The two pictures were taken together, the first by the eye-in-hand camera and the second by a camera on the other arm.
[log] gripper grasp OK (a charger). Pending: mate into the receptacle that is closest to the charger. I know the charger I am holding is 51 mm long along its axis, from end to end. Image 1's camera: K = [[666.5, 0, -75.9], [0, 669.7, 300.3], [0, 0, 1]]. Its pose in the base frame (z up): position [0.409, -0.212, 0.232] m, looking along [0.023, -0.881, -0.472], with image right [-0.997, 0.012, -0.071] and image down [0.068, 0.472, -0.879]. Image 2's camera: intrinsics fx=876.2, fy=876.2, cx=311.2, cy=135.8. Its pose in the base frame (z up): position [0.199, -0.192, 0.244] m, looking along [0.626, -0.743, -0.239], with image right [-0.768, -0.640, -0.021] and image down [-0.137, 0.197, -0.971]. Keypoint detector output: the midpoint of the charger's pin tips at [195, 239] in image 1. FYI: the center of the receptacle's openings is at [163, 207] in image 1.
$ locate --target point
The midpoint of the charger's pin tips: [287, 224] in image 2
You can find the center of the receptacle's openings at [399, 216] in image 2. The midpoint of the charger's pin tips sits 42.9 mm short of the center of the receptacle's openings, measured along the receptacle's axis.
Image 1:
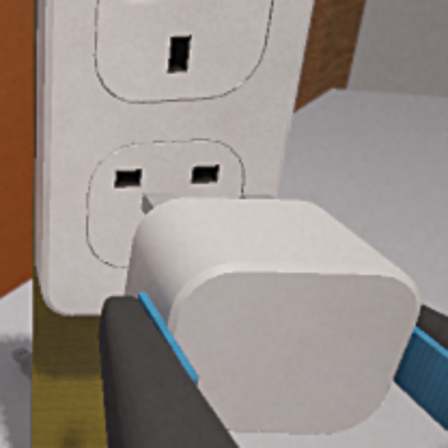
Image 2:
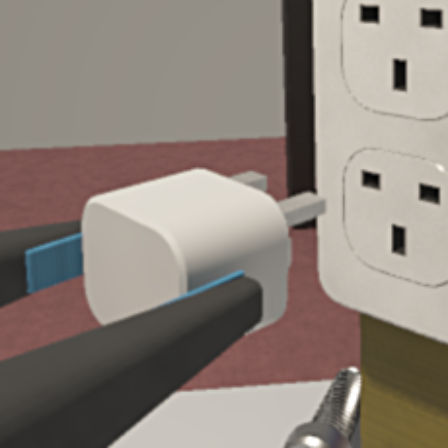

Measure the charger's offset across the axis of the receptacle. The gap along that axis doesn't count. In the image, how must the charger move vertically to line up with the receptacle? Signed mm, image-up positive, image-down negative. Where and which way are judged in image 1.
-8 mm
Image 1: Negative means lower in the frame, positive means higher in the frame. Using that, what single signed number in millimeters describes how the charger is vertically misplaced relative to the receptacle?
+8 mm
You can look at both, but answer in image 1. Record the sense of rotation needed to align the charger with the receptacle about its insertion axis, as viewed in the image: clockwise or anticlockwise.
anticlockwise
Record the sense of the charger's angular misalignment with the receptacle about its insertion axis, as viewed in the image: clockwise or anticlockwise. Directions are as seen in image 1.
clockwise
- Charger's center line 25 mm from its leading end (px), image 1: [232, 287]
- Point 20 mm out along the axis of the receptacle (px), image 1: [182, 233]
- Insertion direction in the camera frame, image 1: [0.05, -0.48, 0.88]
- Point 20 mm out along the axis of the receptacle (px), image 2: [356, 234]
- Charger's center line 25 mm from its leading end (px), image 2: [215, 250]
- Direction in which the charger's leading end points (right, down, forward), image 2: [0.70, -0.19, 0.69]
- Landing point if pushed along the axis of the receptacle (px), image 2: [387, 187]
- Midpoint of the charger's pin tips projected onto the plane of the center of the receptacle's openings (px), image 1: [150, 181]
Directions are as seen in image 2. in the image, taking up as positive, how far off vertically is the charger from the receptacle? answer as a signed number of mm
+9 mm
